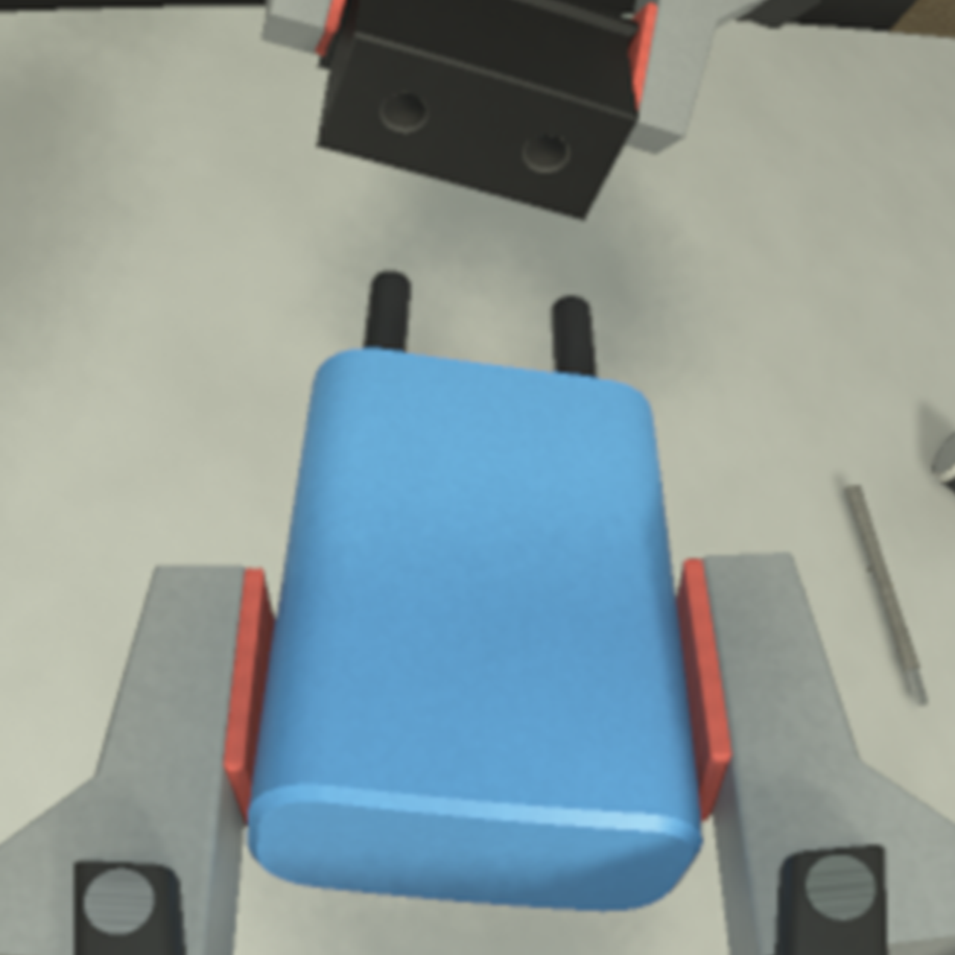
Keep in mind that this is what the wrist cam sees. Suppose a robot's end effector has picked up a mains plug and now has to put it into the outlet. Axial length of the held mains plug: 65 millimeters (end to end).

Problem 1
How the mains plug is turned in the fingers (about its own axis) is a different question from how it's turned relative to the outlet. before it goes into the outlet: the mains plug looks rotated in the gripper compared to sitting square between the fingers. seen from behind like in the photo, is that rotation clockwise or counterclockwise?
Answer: clockwise

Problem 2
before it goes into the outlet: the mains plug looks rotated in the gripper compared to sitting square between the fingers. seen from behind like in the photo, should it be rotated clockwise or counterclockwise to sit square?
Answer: counterclockwise

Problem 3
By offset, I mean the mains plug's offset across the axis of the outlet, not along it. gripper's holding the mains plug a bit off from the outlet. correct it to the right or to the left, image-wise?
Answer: to the left

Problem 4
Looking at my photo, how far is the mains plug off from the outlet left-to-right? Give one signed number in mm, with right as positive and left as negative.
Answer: +0.6 mm

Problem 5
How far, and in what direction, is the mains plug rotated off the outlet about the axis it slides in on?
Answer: 10 degrees counterclockwise

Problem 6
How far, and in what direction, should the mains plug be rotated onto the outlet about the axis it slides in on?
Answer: 10 degrees clockwise

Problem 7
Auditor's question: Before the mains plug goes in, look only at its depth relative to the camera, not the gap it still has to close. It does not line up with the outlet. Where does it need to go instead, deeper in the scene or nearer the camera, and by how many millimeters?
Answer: Deeper in the scene, 3.6 mm

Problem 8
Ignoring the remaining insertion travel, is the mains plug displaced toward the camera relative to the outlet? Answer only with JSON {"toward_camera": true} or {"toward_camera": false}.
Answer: {"toward_camera": true}

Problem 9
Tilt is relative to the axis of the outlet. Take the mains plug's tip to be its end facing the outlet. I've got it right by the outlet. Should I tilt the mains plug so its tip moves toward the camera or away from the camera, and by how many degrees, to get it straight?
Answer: Tip toward the camera, 6°
